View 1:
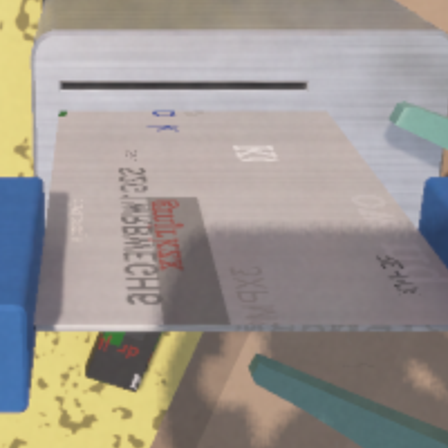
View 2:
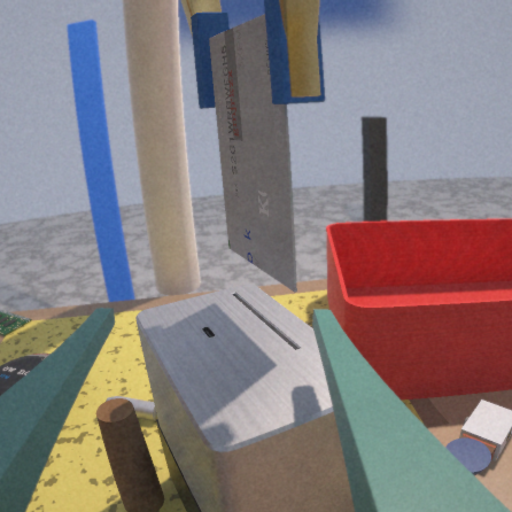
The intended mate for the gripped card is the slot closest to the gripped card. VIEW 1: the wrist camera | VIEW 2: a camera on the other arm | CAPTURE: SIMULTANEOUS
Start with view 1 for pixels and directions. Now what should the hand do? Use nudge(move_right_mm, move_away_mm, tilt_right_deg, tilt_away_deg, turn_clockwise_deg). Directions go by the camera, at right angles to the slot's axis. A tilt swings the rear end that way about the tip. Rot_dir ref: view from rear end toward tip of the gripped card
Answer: nudge(-0.1, 0.3, 0, 0, 0)
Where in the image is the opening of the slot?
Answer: (184, 86)
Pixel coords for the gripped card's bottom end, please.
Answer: (192, 112)
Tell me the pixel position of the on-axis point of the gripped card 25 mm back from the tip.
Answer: (206, 154)
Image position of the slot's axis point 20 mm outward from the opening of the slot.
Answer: (192, 113)
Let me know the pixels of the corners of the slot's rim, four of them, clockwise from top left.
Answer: (64, 82), (303, 82), (303, 89), (64, 89)
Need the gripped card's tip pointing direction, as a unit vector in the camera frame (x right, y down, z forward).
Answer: [0.00, -0.37, 0.93]
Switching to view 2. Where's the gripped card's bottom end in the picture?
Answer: (258, 267)
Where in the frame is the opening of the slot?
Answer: (261, 317)
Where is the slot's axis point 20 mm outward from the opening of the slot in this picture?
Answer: (257, 268)
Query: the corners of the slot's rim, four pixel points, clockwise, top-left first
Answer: (232, 293), (235, 293), (298, 346), (294, 348)
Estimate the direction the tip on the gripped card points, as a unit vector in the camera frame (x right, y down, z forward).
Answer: [0.08, 0.92, 0.37]
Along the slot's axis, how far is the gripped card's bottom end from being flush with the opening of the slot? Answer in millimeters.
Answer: 20.4 mm
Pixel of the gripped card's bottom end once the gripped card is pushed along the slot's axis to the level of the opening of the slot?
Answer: (262, 316)
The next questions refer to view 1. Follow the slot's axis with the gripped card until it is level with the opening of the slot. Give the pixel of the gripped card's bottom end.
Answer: (183, 85)
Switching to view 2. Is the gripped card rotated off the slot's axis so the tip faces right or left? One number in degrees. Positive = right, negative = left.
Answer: 0
